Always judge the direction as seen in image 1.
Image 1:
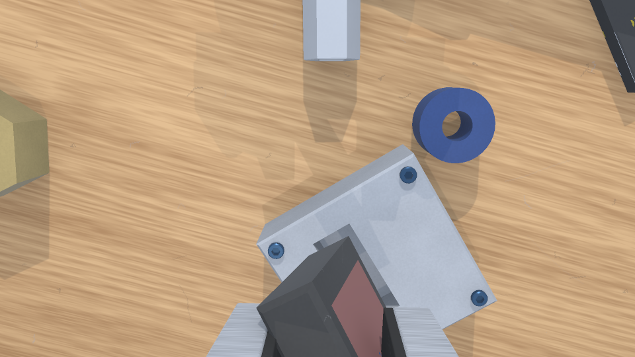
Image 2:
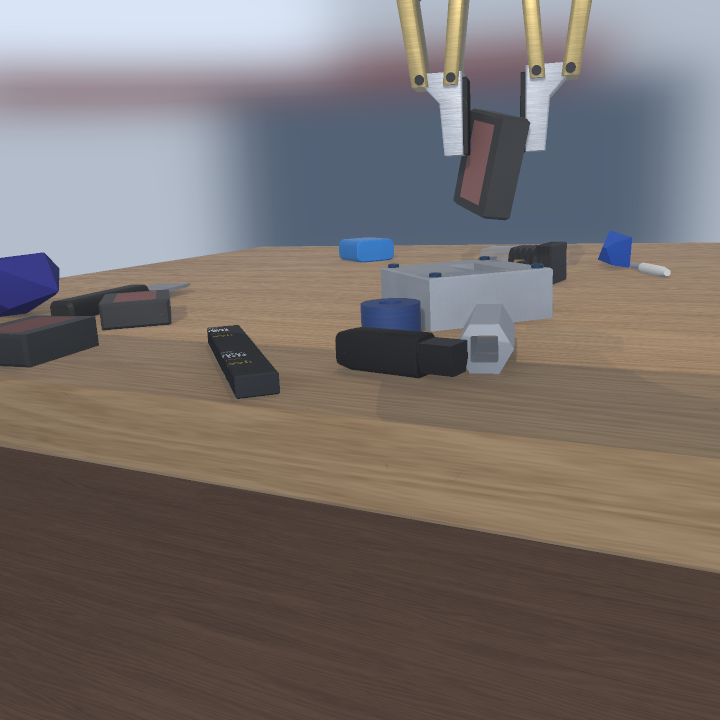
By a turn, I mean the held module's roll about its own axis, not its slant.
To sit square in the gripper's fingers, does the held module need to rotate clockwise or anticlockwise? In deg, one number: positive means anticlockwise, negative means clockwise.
-30
